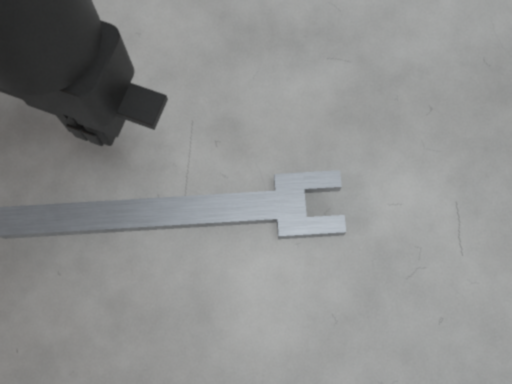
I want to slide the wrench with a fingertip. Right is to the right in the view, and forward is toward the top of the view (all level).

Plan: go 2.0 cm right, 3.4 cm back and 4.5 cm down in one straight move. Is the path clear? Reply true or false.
false
